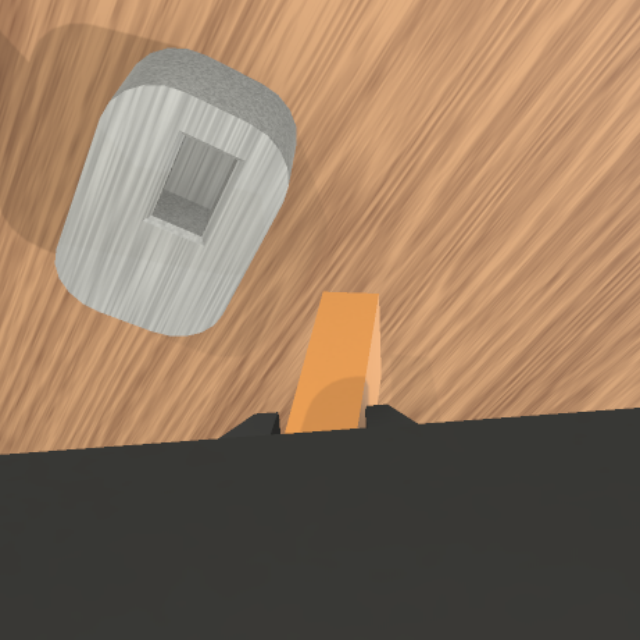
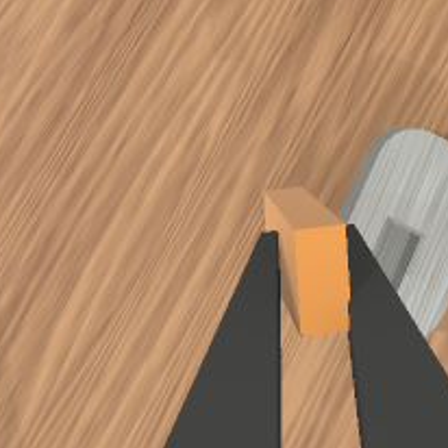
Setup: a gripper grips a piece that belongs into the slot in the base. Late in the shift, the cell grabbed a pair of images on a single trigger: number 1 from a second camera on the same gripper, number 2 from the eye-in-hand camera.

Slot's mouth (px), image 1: x=192, y=191
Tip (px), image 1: x=353, y=335
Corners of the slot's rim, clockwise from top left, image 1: x=183, y=138, x=236, y=163, x=200, y=240, x=150, y=218
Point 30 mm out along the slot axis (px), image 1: x=151, y=296
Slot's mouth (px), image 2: x=391, y=262
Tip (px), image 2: x=285, y=227
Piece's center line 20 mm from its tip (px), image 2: x=299, y=247
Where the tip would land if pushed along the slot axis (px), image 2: x=280, y=213
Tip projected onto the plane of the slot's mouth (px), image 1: x=355, y=257
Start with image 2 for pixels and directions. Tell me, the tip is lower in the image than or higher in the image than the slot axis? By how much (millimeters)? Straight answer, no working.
12.8 mm higher
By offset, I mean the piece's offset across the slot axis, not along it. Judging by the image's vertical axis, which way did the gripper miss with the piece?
Up
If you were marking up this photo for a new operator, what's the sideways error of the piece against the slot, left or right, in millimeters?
Left, 29.4 mm
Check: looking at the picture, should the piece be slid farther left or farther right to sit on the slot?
Farther right
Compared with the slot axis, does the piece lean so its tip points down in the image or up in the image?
Up
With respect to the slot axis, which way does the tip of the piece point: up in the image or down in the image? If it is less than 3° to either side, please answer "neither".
neither
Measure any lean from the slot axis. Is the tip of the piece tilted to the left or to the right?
The tip is tilted to the left.
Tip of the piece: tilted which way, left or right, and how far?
5.8° to the left
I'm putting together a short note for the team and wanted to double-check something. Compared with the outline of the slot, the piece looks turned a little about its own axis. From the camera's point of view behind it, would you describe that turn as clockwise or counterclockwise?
Counterclockwise
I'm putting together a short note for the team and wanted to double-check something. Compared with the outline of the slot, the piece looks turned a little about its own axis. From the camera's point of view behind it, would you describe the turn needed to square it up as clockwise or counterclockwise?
Clockwise
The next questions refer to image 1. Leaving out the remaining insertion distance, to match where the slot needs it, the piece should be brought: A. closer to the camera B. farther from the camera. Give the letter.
A
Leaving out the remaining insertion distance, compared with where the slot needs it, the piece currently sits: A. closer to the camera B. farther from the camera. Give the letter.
B
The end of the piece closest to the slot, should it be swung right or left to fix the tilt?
It should be swung left.
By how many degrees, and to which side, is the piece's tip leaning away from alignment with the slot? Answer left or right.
6.0 degrees, right
